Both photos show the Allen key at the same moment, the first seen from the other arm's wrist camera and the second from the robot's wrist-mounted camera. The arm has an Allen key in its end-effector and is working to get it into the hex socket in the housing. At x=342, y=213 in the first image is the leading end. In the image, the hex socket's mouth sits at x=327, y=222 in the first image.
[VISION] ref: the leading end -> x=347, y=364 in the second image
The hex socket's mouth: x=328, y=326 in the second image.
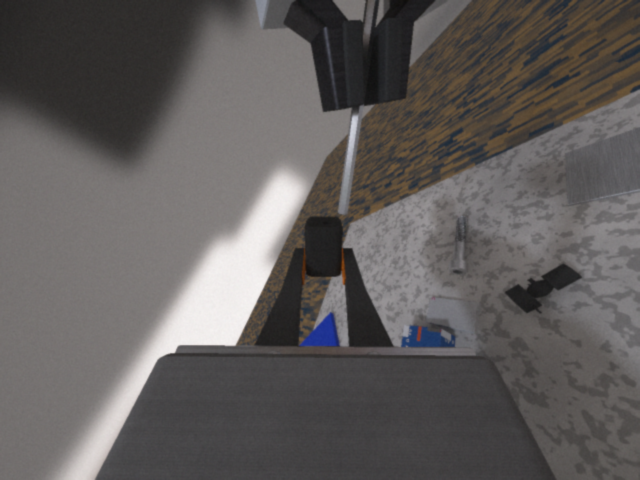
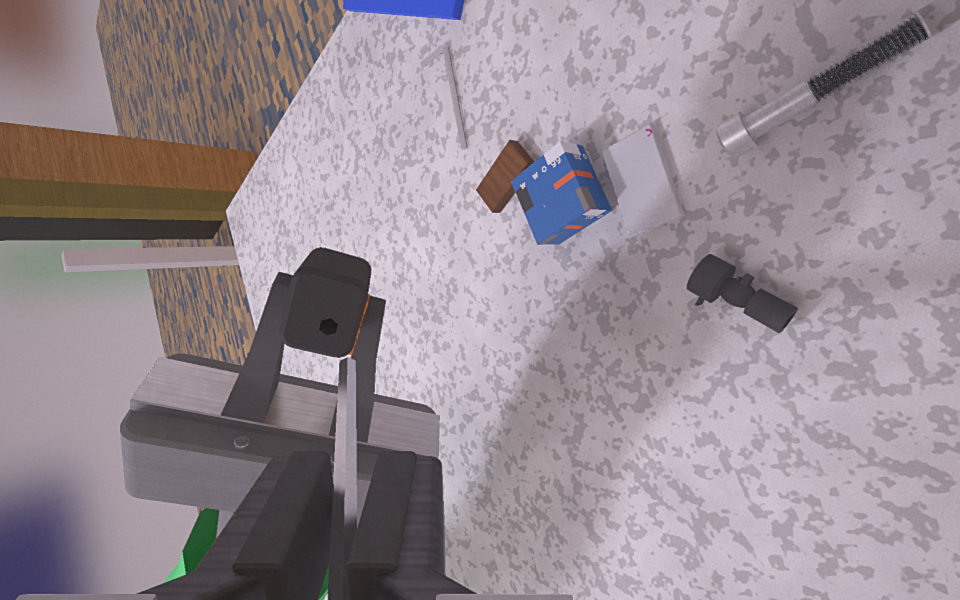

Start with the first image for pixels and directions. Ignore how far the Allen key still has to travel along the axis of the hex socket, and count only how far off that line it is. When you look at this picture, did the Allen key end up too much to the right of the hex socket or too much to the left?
right

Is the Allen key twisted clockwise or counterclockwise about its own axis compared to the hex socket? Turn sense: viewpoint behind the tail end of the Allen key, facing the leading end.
counterclockwise

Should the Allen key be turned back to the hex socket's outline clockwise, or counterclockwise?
clockwise

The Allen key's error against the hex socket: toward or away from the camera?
Toward

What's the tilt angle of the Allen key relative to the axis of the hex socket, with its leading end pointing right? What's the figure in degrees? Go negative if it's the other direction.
-6

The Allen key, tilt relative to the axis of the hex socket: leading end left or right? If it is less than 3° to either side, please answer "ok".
left

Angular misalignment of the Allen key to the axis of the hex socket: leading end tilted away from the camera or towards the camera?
away

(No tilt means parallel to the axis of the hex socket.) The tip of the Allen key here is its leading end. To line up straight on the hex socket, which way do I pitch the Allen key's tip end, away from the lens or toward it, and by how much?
Toward the lens, 5°
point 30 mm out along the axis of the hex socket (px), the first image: x=328, y=166
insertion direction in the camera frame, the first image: [0.00, 0.93, 0.36]
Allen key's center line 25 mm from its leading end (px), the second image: x=346, y=419
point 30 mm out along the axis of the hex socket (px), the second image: x=312, y=372
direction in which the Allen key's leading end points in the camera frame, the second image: [-0.23, -0.39, 0.89]
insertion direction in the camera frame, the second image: [-0.17, -0.29, 0.94]
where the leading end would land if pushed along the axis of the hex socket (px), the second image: x=349, y=354
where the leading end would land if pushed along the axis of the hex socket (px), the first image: x=342, y=226

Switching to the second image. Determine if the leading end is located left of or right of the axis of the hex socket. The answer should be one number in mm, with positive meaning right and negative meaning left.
8

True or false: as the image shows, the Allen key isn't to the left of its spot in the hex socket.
True
